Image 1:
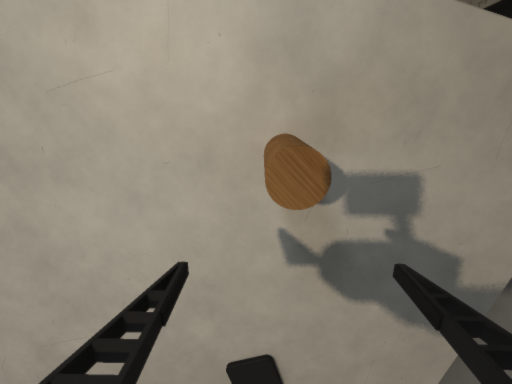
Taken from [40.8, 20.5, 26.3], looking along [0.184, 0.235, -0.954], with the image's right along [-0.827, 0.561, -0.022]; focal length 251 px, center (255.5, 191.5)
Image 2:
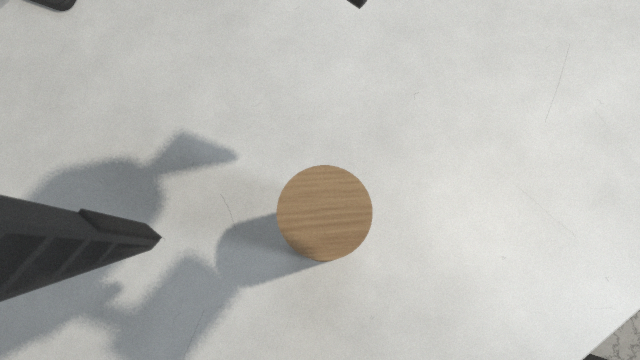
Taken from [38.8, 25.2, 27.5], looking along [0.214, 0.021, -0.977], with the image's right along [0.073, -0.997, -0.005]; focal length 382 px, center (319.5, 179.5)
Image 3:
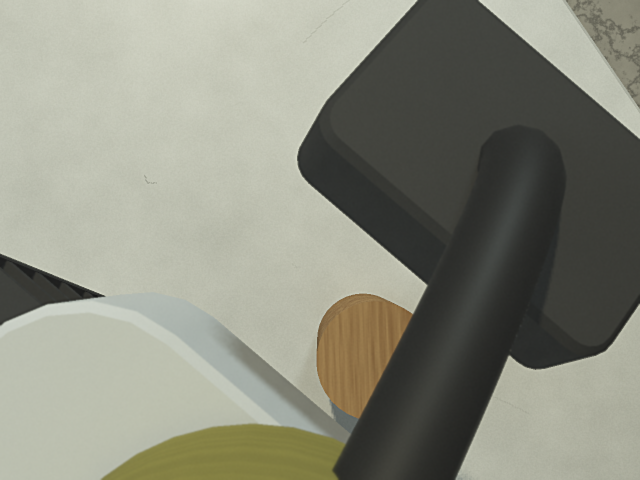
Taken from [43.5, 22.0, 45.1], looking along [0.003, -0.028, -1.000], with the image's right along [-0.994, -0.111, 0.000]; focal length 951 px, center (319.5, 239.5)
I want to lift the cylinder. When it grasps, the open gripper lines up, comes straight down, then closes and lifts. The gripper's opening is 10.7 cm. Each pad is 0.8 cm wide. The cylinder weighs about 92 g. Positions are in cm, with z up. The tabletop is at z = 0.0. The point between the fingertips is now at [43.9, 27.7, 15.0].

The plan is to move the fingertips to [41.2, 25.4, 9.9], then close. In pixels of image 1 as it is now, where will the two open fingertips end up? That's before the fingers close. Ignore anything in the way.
[219, 180] and [378, 181]

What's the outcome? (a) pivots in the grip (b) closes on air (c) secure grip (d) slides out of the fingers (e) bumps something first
c

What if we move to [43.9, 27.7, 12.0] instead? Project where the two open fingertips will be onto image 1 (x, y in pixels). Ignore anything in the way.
[201, 240] and [369, 242]

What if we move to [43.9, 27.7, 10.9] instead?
[205, 233] and [363, 234]

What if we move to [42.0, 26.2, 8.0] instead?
[221, 188] and [362, 189]

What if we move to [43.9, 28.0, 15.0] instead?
[192, 272] and [395, 274]

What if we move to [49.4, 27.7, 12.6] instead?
[133, 286] and [296, 288]

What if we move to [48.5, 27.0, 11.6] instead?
[142, 263] and [300, 264]

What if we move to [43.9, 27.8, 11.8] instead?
[202, 240] and [368, 241]

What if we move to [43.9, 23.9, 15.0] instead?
[140, 211] and [359, 213]
